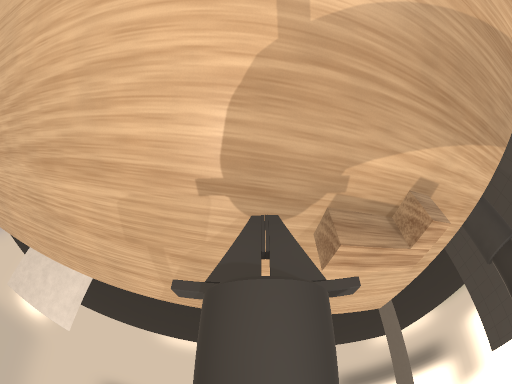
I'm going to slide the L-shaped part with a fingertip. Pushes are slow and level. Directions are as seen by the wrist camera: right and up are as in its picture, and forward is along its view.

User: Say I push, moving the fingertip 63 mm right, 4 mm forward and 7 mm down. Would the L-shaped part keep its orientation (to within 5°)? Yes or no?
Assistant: Yes
